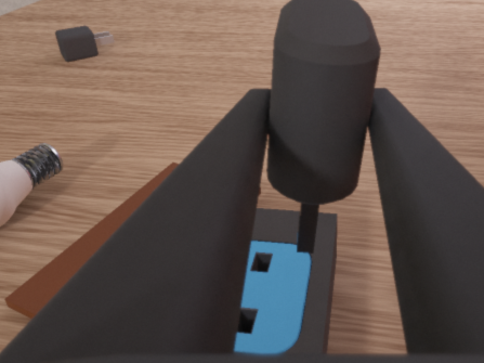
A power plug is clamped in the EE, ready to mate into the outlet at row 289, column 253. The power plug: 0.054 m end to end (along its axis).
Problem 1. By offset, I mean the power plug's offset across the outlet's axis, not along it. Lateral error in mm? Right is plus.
16.1 mm
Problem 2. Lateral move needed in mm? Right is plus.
-16.1 mm
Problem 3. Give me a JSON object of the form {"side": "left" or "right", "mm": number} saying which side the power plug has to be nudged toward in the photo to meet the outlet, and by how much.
{"side": "left", "mm": 16.1}
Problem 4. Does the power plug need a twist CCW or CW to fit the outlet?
It needs a 7° twist CW.
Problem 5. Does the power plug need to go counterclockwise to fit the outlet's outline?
No
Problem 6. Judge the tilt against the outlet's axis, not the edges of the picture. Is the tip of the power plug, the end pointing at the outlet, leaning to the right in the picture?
No
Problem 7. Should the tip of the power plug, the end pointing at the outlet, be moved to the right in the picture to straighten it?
Yes
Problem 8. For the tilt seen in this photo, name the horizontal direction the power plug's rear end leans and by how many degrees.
Right, 6°
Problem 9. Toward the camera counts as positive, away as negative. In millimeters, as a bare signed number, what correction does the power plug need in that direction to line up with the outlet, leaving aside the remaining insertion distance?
-8.0
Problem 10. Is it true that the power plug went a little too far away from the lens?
No
